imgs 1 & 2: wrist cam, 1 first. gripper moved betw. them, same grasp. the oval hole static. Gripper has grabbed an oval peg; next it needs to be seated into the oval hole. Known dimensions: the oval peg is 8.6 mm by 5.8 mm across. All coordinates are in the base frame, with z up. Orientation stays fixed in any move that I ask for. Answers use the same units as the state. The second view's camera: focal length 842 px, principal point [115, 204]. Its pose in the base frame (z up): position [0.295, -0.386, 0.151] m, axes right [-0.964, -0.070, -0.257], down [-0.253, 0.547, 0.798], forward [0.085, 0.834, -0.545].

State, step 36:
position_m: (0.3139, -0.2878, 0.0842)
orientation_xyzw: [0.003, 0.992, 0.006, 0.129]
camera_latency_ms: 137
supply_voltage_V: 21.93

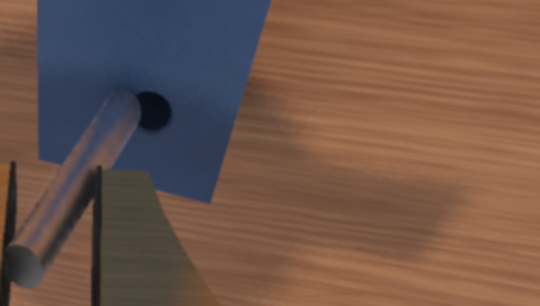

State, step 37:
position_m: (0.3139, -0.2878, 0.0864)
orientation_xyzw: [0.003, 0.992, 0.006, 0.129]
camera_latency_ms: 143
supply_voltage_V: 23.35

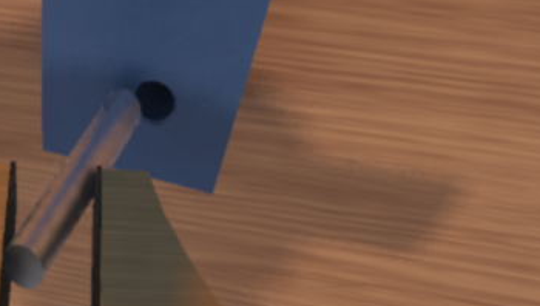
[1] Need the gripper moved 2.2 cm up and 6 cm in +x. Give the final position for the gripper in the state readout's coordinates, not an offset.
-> (0.3739, -0.2878, 0.1084)

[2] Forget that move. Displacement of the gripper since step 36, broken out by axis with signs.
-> (0.0000, 0.0000, 0.0022)

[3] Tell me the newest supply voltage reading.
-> 23.35 V
